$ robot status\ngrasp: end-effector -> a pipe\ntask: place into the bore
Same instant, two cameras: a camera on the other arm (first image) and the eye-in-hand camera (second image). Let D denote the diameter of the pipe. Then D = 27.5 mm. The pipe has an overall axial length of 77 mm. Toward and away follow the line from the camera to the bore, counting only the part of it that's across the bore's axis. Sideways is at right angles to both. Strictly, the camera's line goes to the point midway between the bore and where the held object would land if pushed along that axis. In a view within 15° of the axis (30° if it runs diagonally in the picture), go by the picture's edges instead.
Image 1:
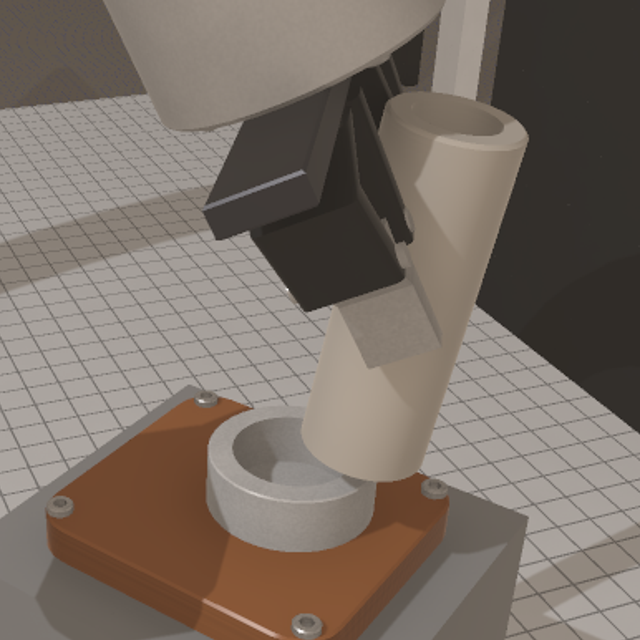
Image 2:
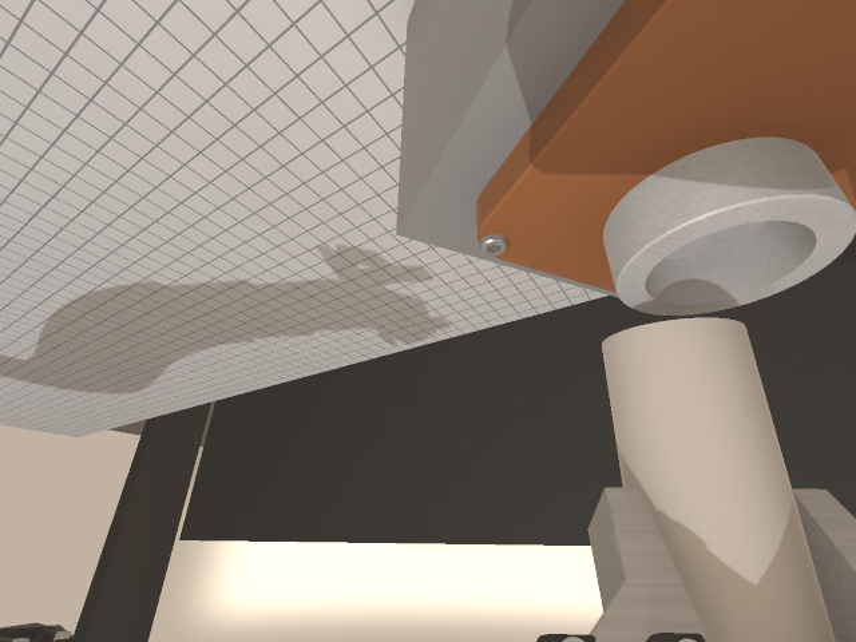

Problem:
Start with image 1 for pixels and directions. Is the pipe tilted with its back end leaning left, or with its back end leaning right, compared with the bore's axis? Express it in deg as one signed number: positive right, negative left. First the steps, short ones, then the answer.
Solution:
Tip at [362, 442]
50 mm back along its center line: [420, 243]
If it were straight, that would be at [384, 236]
The difference has a component of 36.5 px right
At about 5.05 px/mm, that's 36.5 / 5.05 = 7.2 mm
Its back end leans asin(7.2 / 50) = 8° that way, so its tip points left
Answer: 8
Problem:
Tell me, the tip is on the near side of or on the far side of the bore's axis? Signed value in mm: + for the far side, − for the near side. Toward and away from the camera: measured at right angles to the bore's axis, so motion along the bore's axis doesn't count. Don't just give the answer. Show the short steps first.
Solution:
Image 1: tip at [362, 442], bore at [293, 450]
Image 2: tip at [668, 338], bore at [723, 269]
Let g be the gap along the axis, d the offset away from image 1's camera, and s the offset to the right in image 1
s ≈ 15.2 mm
In image 1 it looks 3.0 mm out along the axis: 0.83 g + 0.56 d - 0.02 s = 3.0
In image 2 it looks -14.1 mm across the axis (right is positive): 0.78 d - 0.62 s = -14.1
Solving: g = 8.0 mm, d = -6.0 mm
Answer: -6.0
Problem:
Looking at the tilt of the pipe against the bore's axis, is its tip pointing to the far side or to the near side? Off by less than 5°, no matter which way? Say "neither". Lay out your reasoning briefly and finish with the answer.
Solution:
If it were straight, the pipe would be seen about 57° from end-on
It's seen about 57° from end-on
Its back end leans 57 - 57 = 0°
Answer: neither
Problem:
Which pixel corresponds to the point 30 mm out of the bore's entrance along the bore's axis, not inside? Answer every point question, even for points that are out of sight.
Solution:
[302, 336]
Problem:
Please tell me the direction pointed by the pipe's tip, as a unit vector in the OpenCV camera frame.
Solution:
[-0.15, 0.85, 0.51]
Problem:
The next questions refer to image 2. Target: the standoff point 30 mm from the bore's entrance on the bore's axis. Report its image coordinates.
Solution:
[788, 421]
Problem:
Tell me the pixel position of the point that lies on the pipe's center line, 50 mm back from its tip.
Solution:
[725, 607]
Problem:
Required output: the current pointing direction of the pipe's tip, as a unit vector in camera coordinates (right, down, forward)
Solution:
[0.01, -0.93, 0.36]
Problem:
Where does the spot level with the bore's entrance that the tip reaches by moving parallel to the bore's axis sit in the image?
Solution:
[658, 307]
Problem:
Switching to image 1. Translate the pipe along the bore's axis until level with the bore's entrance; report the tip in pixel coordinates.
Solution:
[358, 472]
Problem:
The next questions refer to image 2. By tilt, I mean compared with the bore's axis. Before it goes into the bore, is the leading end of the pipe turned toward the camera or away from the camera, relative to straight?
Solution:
toward
